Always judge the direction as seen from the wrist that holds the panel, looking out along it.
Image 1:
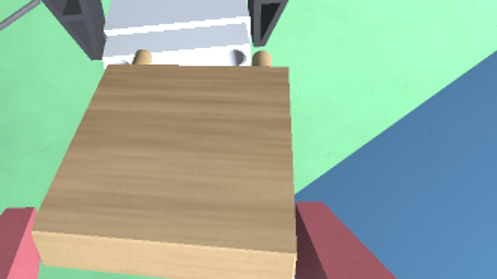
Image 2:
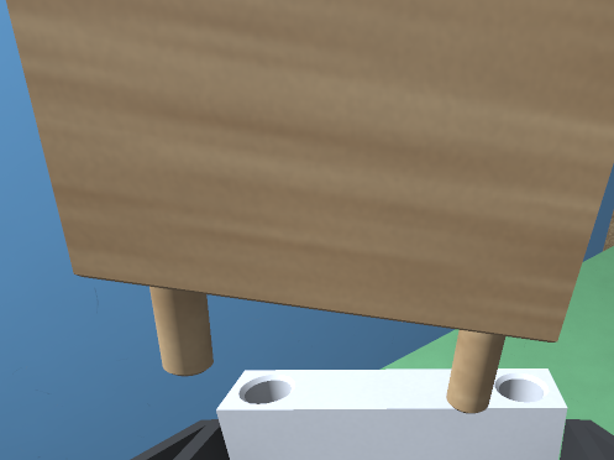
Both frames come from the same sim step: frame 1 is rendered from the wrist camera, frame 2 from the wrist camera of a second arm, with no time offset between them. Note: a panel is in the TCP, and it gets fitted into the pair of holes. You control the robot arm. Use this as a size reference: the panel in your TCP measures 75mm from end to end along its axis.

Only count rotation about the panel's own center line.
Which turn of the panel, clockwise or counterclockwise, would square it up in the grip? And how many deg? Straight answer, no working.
Clockwise, 5°
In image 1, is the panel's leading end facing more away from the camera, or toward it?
Away
